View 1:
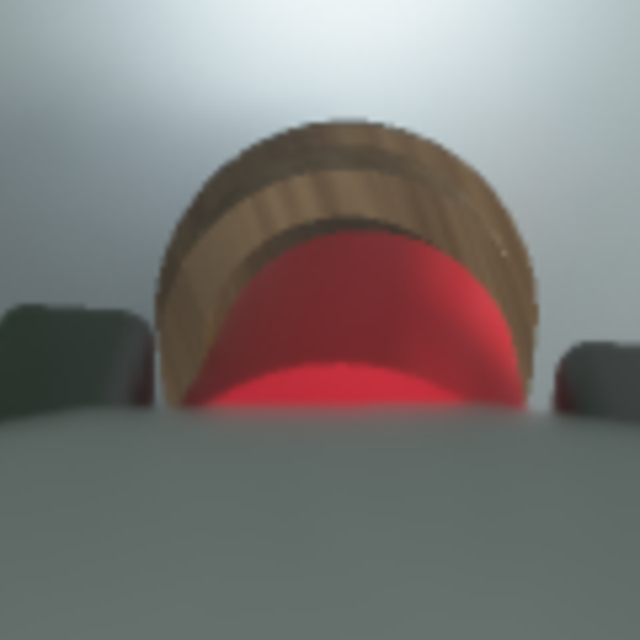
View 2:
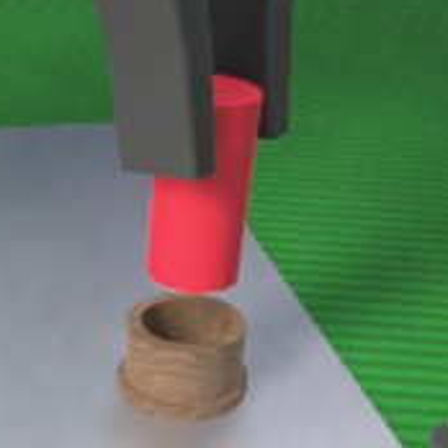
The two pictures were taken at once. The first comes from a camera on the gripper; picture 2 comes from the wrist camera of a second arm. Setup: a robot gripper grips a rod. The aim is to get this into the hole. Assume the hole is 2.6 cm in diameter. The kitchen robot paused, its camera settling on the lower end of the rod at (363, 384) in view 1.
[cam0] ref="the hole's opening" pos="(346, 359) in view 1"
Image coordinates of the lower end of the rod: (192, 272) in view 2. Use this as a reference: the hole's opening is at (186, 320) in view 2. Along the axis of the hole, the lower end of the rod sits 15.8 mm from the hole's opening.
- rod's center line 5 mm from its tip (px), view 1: (362, 399)
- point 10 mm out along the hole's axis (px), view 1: (346, 386)
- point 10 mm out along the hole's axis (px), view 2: (188, 288)
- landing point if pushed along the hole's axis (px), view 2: (188, 324)
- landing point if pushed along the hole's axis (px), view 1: (362, 341)
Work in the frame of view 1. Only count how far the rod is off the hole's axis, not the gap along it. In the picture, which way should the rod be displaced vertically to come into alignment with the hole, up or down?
Down
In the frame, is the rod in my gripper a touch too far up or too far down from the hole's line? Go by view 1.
up
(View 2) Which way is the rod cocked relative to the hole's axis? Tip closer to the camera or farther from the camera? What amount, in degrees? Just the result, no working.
2 degrees closer
